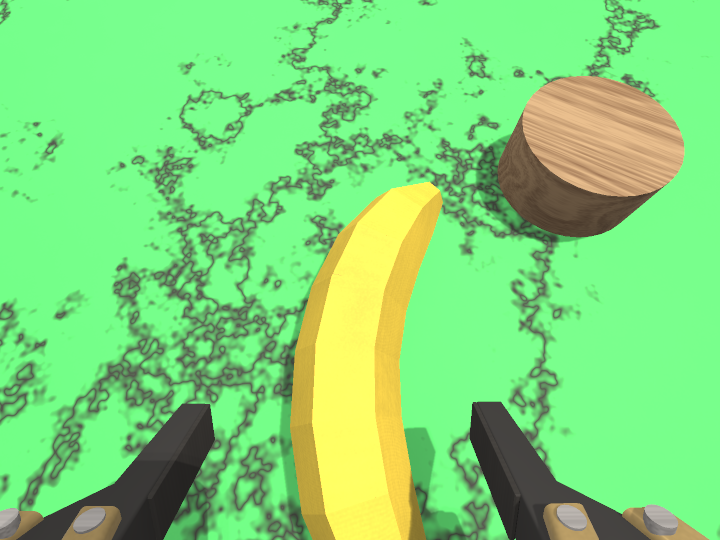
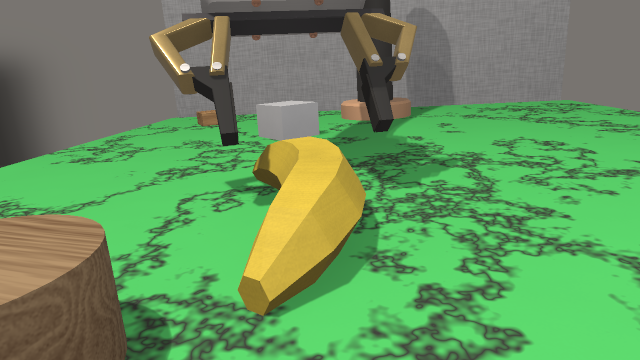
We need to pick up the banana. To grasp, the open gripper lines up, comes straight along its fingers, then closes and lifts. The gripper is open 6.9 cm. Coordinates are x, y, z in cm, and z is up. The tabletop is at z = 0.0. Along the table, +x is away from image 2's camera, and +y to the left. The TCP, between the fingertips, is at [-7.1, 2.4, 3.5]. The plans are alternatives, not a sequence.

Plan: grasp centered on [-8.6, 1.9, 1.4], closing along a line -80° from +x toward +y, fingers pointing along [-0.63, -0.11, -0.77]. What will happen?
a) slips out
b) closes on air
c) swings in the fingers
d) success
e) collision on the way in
d

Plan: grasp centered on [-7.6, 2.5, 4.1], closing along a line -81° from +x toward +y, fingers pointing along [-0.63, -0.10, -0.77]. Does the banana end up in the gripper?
No

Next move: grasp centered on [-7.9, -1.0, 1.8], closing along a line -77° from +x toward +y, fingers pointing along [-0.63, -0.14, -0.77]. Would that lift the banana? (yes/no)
no
